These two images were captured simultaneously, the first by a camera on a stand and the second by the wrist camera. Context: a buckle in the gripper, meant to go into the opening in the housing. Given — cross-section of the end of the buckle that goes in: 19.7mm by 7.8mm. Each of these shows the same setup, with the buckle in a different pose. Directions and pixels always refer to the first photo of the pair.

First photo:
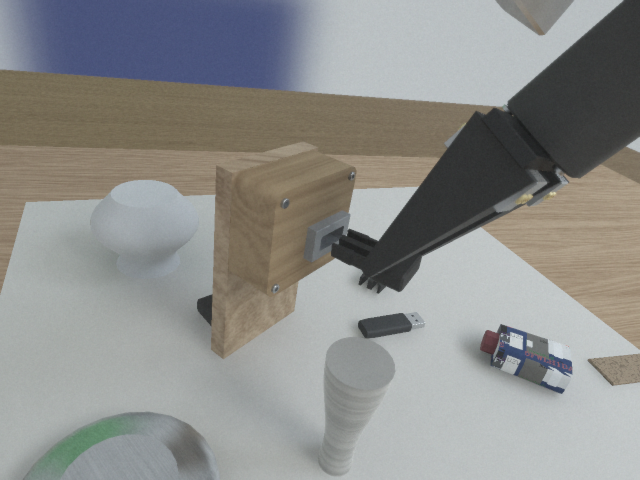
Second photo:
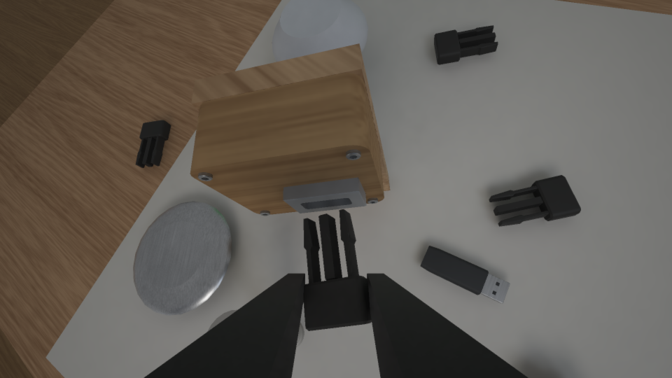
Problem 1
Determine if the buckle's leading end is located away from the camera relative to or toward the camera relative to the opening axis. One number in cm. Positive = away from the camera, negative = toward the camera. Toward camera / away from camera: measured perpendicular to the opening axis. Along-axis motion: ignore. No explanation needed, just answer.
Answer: -0.01

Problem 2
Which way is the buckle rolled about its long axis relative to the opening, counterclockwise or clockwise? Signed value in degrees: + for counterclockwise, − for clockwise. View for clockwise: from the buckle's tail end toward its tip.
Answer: 8

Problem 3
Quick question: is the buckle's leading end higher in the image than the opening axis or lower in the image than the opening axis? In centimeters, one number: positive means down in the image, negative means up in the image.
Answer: -0.01
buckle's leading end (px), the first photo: (340, 241)
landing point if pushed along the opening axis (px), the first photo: (332, 237)
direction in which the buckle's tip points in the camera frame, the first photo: [-0.83, -0.38, 0.41]
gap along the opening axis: 0.54 cm

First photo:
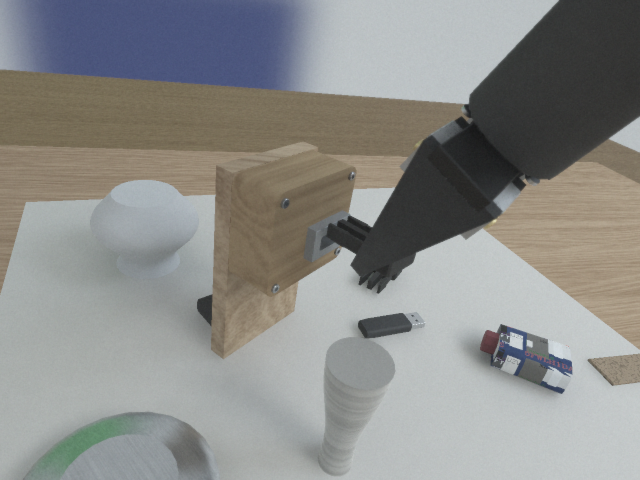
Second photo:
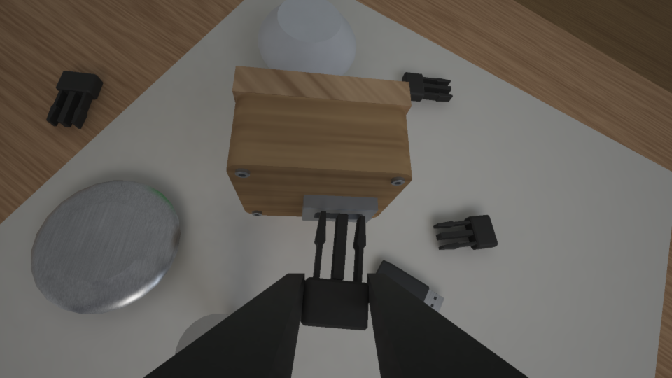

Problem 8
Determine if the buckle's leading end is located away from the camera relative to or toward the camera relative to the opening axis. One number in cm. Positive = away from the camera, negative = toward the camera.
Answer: -0.43

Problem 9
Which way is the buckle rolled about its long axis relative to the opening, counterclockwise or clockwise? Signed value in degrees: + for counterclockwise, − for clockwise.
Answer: -1

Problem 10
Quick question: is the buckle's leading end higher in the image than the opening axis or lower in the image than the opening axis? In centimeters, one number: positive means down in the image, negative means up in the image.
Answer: -0.72
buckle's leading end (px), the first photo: (338, 225)
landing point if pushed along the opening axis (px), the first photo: (334, 224)
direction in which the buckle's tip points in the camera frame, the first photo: [-0.73, -0.44, 0.53]
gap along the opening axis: 0.23 cm

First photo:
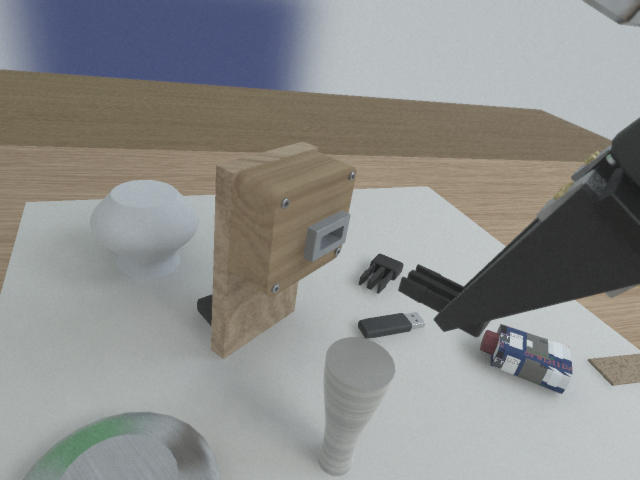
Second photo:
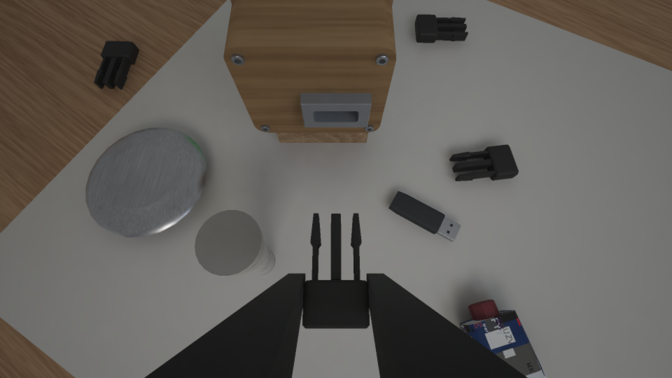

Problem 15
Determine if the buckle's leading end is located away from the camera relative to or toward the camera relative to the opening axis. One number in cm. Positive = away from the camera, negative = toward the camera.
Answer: 0.00

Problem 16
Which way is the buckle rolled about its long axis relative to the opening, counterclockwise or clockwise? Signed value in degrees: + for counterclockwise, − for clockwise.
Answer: 0

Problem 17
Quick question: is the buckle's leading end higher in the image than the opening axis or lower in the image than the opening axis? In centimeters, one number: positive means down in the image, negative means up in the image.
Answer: 0.00
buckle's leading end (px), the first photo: (408, 277)
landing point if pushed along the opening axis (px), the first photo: (332, 238)
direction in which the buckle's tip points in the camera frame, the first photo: [-0.78, -0.41, 0.47]
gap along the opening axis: 4.67 cm
